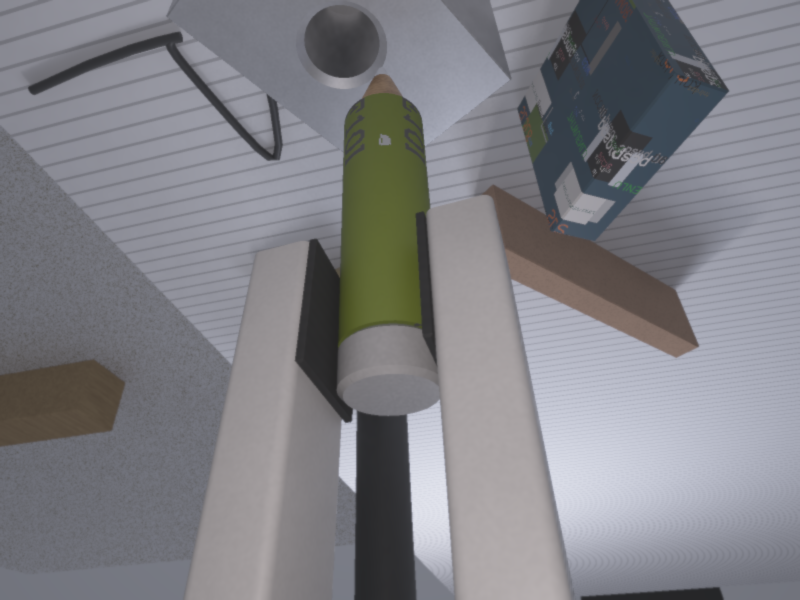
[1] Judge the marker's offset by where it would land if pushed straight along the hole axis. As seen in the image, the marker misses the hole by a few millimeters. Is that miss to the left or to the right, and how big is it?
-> To the right, 10.2 mm

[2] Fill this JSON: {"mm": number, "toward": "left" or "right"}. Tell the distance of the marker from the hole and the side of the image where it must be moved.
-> {"mm": 10.2, "toward": "left"}

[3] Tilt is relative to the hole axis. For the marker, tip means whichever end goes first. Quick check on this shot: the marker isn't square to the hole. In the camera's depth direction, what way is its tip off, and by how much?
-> Toward the camera, 2°

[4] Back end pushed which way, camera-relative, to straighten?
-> Toward the camera.

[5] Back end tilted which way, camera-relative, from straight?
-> Away from the camera.
